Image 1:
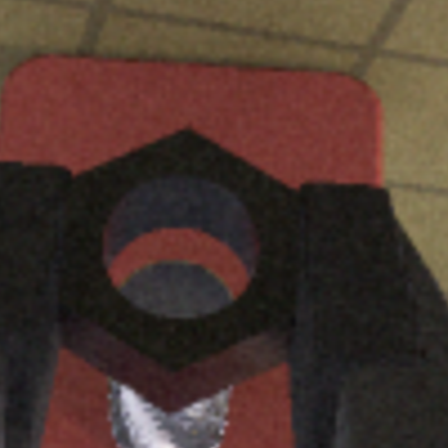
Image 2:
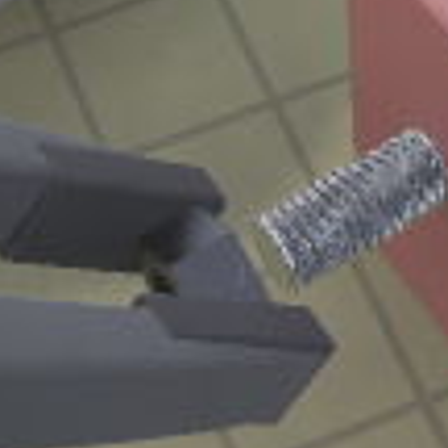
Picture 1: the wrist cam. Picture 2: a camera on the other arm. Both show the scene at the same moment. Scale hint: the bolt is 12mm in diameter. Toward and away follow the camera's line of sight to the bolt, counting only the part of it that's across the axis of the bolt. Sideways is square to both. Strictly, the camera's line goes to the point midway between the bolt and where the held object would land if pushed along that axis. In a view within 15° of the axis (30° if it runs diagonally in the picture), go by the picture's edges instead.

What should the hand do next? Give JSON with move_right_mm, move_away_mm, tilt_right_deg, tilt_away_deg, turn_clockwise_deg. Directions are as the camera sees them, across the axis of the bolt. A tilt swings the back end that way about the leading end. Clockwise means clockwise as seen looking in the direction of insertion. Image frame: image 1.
{"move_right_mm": -0.2, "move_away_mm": 0.2, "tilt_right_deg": 0, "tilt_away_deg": 0, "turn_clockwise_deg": 0}
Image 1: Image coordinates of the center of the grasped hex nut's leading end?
(177, 295)
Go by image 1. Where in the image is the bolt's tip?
(174, 317)
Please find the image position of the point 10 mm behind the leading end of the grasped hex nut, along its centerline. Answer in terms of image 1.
(180, 246)
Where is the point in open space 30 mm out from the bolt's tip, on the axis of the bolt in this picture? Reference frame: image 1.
(183, 163)
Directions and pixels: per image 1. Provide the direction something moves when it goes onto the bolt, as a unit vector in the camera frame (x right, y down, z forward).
[0.02, 0.47, 0.88]
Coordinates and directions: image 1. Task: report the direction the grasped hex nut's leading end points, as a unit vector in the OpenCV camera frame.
[0.02, 0.47, 0.88]
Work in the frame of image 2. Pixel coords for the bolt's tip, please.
(271, 257)
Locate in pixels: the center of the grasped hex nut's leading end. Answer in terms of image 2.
(238, 274)
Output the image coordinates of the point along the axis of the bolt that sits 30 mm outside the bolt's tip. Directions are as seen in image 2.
(85, 367)
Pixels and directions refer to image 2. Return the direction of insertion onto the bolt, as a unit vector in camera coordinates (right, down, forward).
[0.85, -0.41, 0.32]
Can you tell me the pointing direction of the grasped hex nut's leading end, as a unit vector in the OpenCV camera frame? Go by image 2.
[0.85, -0.42, 0.32]
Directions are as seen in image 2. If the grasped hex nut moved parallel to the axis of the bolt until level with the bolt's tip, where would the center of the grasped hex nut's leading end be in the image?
(271, 255)
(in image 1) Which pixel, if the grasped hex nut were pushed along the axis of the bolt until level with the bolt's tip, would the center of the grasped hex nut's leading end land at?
(175, 319)
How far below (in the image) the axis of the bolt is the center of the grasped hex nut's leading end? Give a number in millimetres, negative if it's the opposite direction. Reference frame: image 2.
-0.2
